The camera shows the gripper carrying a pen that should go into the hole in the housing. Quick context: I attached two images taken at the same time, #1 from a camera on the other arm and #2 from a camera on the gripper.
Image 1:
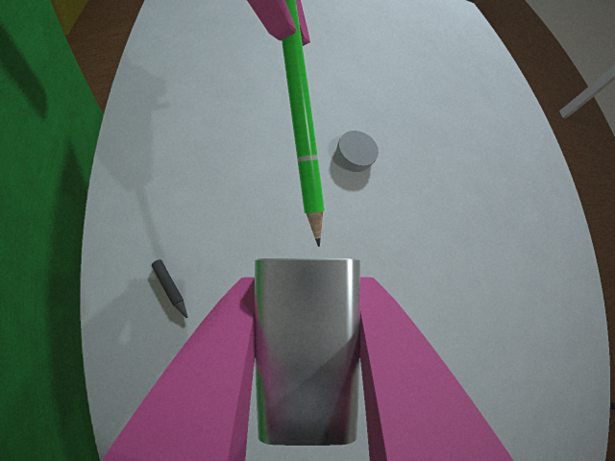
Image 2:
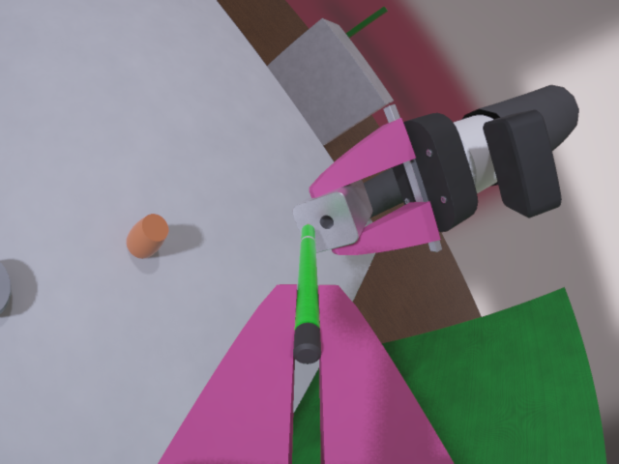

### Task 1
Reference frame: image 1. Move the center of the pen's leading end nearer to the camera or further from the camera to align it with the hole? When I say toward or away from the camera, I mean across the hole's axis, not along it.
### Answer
Nearer
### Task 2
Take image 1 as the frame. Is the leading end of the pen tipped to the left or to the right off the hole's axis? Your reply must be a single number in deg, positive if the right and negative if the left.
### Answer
7
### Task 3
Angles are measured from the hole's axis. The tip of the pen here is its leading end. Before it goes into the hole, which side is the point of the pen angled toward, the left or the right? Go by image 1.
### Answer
It's angled toward the right.
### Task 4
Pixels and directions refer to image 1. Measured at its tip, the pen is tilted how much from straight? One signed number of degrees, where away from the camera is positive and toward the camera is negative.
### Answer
+18°
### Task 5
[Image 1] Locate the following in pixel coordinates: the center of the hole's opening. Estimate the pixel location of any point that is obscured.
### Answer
(309, 261)
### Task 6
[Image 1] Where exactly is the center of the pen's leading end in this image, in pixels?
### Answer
(318, 246)
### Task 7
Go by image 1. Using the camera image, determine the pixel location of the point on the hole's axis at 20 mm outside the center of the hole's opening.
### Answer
(309, 203)
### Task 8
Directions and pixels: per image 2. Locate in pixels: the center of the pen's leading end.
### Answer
(308, 223)
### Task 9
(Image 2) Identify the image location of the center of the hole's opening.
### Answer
(326, 222)
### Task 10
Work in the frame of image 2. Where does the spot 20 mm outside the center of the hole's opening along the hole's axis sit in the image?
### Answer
(316, 232)
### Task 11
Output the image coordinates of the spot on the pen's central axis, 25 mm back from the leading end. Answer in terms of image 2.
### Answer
(308, 238)
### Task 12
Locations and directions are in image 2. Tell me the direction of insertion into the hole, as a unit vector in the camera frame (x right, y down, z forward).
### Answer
[0.33, -0.31, 0.89]
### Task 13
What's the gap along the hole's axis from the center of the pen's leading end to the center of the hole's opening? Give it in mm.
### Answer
5.8 mm
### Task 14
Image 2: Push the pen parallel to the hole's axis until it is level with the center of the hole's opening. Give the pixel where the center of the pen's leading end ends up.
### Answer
(311, 220)
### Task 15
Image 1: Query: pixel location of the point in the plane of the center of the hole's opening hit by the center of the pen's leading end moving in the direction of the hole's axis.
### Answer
(318, 262)
